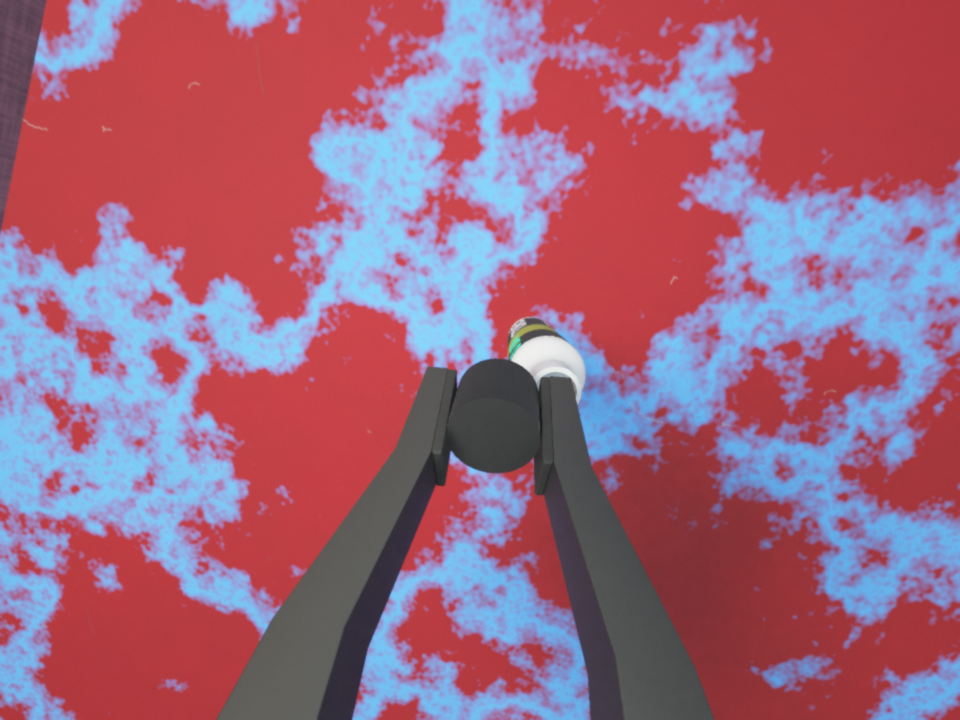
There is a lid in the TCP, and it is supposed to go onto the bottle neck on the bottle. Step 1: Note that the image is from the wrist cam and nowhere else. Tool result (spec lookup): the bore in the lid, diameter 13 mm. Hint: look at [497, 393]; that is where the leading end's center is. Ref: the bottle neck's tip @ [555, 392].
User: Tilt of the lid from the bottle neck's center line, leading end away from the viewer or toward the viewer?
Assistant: Toward
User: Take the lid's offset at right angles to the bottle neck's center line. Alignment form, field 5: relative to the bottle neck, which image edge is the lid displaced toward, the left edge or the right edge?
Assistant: Left edge
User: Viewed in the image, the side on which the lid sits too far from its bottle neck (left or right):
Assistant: Left
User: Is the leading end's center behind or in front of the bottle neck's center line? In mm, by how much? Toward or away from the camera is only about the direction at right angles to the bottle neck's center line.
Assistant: In front, 3.6 mm
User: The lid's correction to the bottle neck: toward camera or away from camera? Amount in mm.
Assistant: Away from camera, 3.6 mm.
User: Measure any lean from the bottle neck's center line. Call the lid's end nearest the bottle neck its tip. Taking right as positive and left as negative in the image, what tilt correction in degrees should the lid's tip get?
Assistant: -6°
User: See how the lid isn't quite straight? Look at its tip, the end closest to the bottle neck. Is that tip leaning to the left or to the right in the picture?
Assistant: Right
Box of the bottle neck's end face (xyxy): [529, 367, 581, 417]
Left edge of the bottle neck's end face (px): [529, 397]
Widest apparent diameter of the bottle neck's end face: 52 px
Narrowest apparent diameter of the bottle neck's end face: 50 px
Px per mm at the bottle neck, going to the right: 4.5
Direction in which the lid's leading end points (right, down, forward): [0.10, -0.47, 0.88]
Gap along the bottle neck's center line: 4.4 mm
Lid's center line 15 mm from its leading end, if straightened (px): [496, 415]
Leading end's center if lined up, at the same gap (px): [557, 397]
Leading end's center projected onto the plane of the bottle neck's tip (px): [498, 387]
